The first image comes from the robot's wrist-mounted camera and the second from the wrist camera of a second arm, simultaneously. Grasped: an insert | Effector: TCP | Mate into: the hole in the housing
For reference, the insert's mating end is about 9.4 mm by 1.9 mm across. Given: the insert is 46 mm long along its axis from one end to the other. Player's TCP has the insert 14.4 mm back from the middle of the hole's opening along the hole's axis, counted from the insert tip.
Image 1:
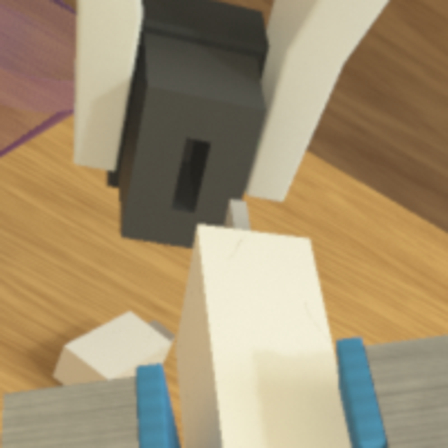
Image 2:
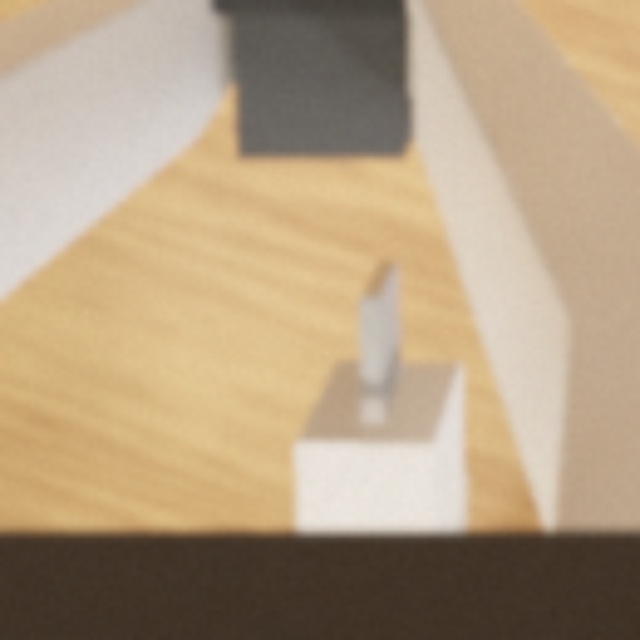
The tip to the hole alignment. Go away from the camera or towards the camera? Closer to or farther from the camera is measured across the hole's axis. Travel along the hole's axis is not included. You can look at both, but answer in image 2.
away
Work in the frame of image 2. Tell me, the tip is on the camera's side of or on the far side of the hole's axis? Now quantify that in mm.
camera's side, 3 mm
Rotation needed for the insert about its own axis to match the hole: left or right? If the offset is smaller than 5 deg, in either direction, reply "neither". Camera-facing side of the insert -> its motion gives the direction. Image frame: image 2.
neither
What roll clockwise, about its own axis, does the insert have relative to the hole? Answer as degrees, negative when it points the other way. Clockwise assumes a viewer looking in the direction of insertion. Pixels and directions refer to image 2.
-2.7
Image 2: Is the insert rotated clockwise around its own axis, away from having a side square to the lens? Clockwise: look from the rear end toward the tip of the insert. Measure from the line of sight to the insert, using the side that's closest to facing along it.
no
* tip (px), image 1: (230, 231)
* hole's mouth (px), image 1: (190, 176)
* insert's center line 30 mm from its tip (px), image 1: (256, 405)
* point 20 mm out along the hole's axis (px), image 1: (200, 273)
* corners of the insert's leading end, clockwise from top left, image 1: (229, 199), (244, 201), (231, 262), (217, 261)
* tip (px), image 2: (379, 278)
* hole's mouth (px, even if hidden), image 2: (341, 120)
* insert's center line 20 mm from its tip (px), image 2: (384, 480)
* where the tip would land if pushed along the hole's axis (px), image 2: (375, 129)
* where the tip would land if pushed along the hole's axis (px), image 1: (221, 164)
